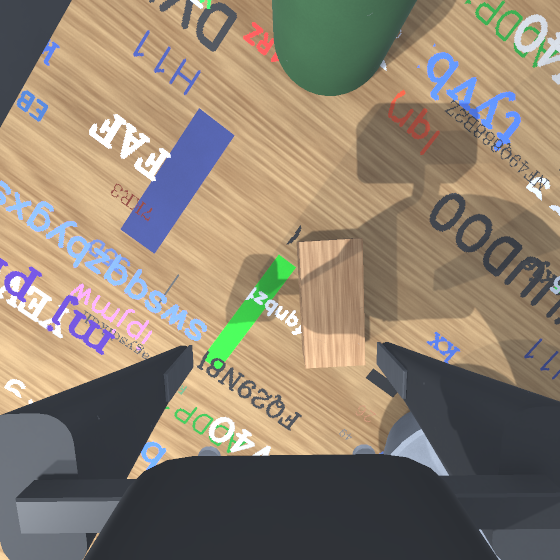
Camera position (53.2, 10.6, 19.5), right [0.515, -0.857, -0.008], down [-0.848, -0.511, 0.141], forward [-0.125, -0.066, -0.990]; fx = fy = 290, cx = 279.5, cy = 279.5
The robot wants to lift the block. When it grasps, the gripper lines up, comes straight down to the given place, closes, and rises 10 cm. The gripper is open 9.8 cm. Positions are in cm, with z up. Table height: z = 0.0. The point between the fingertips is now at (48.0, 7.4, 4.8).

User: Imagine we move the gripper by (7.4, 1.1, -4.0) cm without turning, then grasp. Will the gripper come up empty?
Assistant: Yes

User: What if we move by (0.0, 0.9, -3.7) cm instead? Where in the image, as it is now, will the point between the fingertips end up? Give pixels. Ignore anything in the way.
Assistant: (272, 325)

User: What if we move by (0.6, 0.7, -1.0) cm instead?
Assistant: (278, 332)

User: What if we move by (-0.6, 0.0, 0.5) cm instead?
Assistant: (279, 366)
